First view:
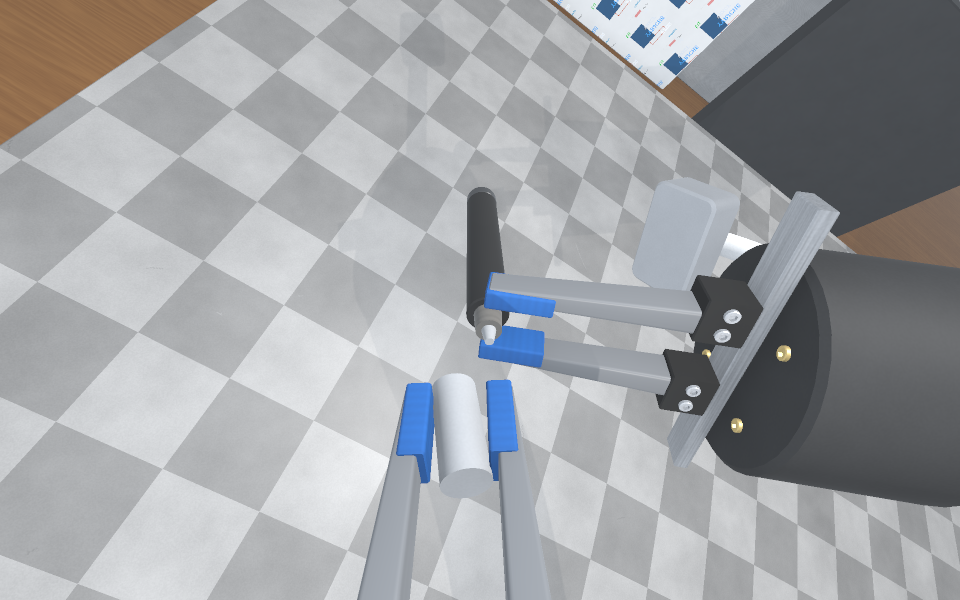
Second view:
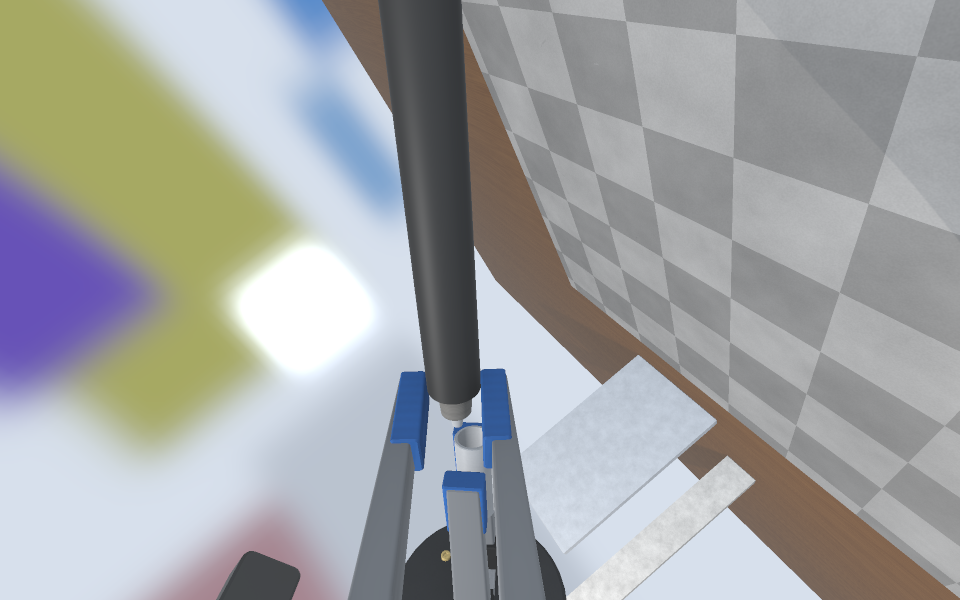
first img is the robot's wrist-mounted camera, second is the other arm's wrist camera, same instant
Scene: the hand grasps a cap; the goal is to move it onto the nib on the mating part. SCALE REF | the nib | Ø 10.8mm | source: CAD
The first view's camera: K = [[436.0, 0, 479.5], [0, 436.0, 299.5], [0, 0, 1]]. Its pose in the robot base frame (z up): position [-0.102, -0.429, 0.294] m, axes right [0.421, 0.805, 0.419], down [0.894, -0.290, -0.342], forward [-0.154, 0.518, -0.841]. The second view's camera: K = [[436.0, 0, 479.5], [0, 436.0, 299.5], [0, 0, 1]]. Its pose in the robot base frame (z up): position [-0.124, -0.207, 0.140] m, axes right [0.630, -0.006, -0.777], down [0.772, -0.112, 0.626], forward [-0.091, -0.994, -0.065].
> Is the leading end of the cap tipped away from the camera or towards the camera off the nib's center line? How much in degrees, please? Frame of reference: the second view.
Away, 8 deg
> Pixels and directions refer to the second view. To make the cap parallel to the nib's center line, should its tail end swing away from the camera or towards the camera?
Away
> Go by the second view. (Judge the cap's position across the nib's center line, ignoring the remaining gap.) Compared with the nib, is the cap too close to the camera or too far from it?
Too far
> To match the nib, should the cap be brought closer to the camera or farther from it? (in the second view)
Closer
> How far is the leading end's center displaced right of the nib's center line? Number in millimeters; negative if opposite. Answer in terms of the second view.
5.0
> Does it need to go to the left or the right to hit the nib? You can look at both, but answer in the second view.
left
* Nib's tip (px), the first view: (489, 341)
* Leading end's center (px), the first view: (453, 388)
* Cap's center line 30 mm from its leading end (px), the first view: (465, 473)
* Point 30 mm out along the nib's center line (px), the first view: (493, 409)
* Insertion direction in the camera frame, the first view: [-0.02, -0.59, 0.81]
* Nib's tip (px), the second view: (457, 423)
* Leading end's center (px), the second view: (473, 437)
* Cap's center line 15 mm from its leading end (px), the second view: (475, 469)
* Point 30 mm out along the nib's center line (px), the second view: (463, 486)
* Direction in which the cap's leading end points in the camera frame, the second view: [-0.05, -0.93, -0.35]
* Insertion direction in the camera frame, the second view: [-0.04, -0.88, -0.48]
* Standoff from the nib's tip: 18.4 mm
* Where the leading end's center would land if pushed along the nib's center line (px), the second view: (470, 398)
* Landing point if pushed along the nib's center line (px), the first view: (454, 349)
